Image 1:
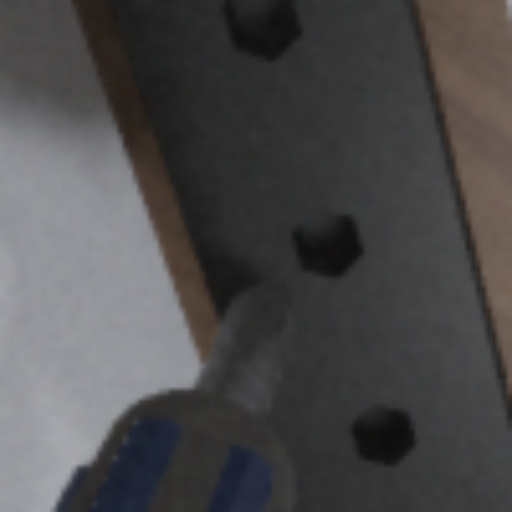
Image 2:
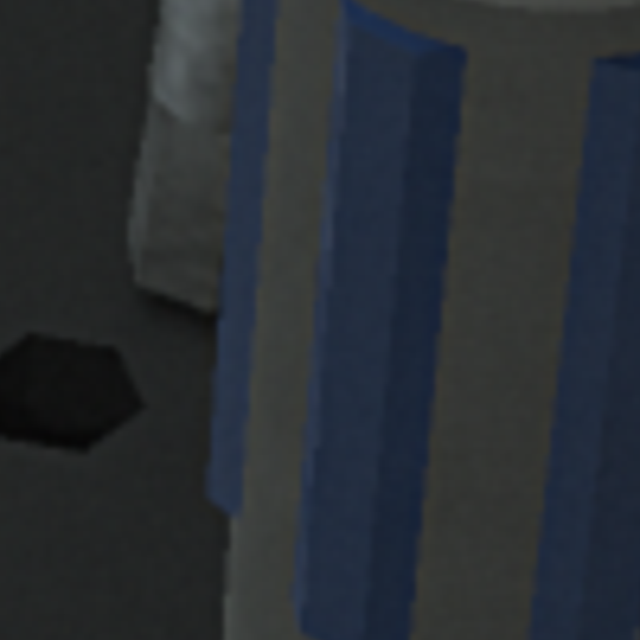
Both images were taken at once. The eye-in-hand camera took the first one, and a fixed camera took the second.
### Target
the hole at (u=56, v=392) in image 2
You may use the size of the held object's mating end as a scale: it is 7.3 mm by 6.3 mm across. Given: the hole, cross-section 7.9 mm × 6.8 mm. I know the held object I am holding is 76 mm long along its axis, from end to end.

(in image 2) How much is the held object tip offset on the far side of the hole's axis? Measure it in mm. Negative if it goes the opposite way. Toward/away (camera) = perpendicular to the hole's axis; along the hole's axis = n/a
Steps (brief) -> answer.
Image 2: leading end at [200, 267], hole at [56, 392]
Image 1: leading end at [266, 313], hole at [327, 243]
Let g be the gap along the axis, d the offset away from image 2's camera, and s the offset to the right in image 2
s ≈ 6.0 mm
In image 2 it looks 5.8 mm out along the axis: 0.73 g + 0.69 d - 0.01 s = 5.8
In image 1 it looks 8.0 mm out along the axis: 0.27 g + 0.96 d + 0.03 s = 8.0
Solving: g = 0.4 mm, d = 8.0 mm
=> 8.0
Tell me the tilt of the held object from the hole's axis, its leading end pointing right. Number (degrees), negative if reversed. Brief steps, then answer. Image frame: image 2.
Leading end at [200, 267]
10 mm back along its center line: [232, 86]
If it were straight, that would be at [211, 96]
The difference has a component of 21.1 px right
At about 23.03 px/mm, that's 21.1 / 23.03 = 0.9 mm
Its rear end leans asin(0.9 / 10) = 5° that way, so its leading end points left
=> -5
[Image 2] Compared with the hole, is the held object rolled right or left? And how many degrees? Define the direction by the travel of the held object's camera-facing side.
12° left
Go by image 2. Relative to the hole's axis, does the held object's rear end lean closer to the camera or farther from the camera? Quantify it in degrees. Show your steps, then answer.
If it were straight, the held object would be seen about 48° from end-on
It's seen about 53° from end-on
Its rear end leans 53 - 48 = 5° farther from the camera, so its leading end points closer to the camera
=> 5° farther
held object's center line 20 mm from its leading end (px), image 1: [233, 394]
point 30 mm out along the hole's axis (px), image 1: [317, 340]
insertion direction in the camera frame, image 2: [-0.05, 0.80, 0.60]
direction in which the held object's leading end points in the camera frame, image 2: [-0.15, 0.84, 0.53]
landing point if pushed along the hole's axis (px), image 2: [199, 276]
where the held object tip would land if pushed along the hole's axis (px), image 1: [266, 311]
